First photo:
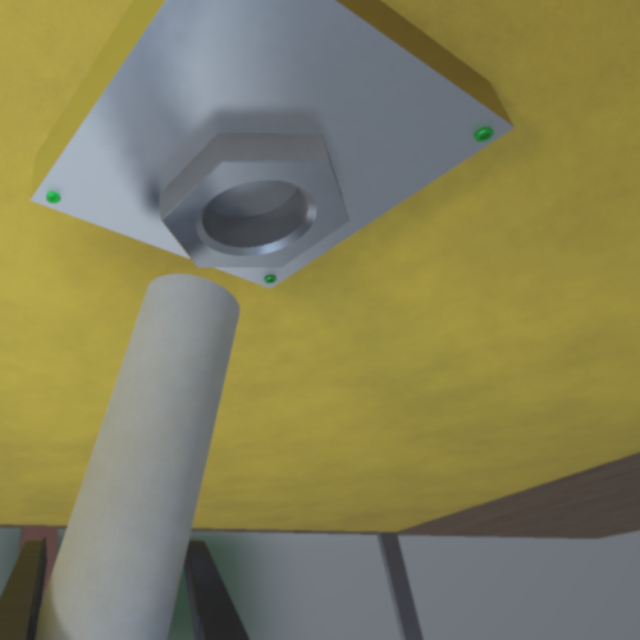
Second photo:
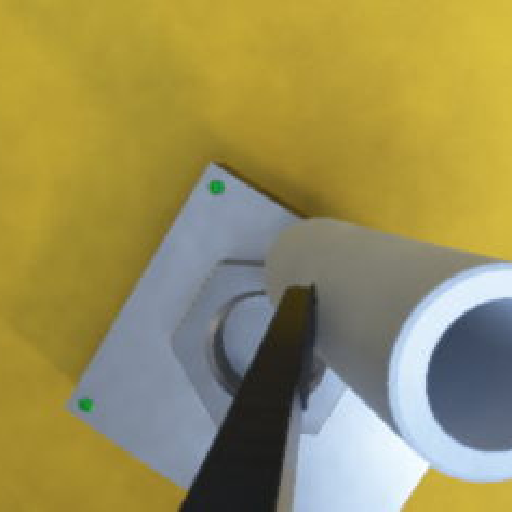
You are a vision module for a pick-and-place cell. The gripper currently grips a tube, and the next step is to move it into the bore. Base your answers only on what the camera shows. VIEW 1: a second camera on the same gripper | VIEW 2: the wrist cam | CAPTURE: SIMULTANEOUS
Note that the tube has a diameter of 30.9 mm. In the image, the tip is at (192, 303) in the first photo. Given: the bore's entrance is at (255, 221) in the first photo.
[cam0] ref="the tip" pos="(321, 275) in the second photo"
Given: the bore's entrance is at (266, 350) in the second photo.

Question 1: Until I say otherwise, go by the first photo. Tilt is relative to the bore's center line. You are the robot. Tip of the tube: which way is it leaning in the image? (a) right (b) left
a
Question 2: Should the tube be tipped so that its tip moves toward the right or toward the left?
Its tip should move toward the left.
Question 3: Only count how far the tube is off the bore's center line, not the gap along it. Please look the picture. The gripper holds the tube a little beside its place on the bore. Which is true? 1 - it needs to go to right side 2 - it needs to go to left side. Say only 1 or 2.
1
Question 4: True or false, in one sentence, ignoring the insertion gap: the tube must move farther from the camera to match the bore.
False, it must not move farther from the camera.
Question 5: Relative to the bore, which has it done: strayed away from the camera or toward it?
away
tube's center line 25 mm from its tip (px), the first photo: (173, 370)
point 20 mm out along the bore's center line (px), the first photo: (264, 276)
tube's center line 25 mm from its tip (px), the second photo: (341, 287)
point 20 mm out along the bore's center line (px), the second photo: (253, 365)
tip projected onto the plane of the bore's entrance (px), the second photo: (326, 269)
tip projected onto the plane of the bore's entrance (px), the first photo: (189, 267)
